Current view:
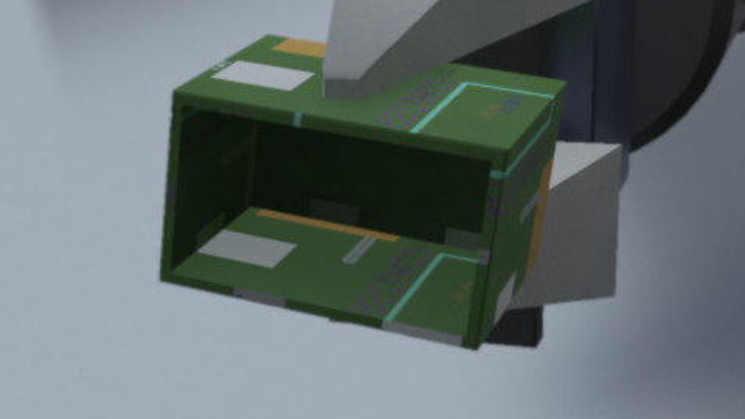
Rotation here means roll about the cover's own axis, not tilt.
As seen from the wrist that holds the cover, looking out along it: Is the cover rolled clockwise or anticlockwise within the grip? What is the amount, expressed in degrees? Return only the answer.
Anticlockwise, 8°

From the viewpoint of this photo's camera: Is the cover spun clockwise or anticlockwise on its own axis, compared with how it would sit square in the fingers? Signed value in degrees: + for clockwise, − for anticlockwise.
8

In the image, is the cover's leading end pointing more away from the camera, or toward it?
Toward

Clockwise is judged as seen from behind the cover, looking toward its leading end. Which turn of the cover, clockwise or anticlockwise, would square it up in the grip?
Clockwise

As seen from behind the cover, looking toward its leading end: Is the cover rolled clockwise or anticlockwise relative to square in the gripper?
Anticlockwise
